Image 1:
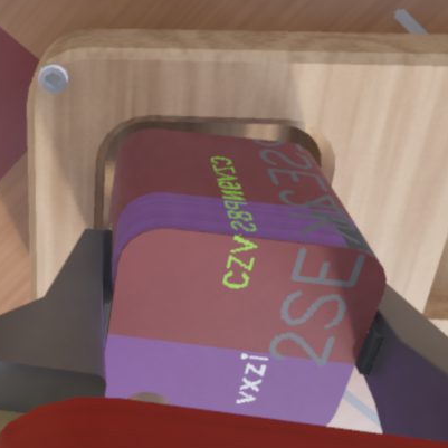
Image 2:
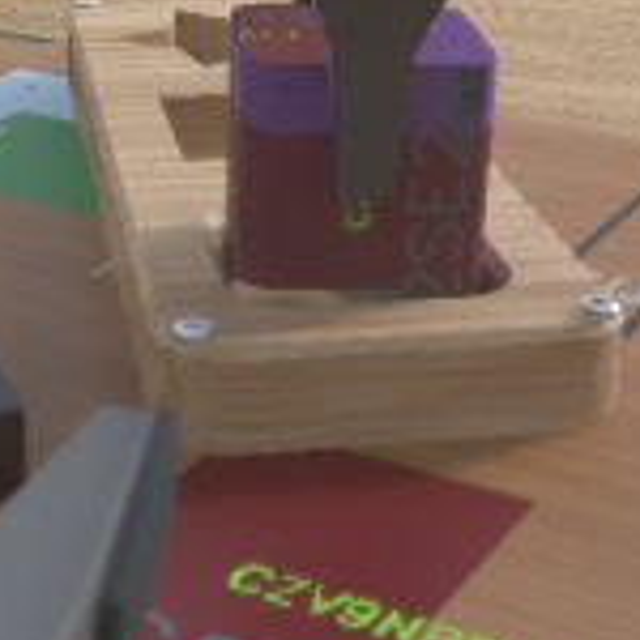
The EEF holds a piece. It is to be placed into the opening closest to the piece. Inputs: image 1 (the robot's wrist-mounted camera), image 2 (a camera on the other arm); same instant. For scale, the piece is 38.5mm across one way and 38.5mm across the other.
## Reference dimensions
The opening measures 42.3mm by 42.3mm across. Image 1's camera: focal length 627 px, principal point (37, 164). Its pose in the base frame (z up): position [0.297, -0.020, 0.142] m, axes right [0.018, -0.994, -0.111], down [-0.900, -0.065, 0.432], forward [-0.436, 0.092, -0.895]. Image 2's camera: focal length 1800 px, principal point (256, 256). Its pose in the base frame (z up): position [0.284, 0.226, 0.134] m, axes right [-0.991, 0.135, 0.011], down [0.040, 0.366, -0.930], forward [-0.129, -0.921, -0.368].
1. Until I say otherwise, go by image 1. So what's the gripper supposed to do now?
Twist the piece 4° counterclockwise, as seen from its tail end. Then push it straight in.
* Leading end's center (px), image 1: (202, 219)
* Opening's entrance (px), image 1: (206, 221)
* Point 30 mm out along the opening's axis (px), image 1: (229, 315)
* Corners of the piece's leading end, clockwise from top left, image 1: (120, 124), (324, 145), (275, 304), (99, 283)
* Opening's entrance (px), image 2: (351, 247)
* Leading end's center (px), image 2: (348, 246)
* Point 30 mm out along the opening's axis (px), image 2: (357, 69)
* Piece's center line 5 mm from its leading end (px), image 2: (349, 217)
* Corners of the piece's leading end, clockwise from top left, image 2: (222, 206), (443, 206), (488, 290), (239, 291)
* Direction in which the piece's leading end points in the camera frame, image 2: [-0.03, 0.93, 0.36]
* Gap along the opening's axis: 0.6 mm
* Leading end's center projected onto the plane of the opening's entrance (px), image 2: (348, 249)
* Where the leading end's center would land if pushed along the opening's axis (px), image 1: (202, 218)

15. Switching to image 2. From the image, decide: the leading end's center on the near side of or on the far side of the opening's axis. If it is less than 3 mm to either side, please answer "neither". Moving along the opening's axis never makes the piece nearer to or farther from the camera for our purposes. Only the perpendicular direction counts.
neither

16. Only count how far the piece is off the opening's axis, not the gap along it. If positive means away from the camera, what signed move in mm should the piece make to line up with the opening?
+1.0 mm
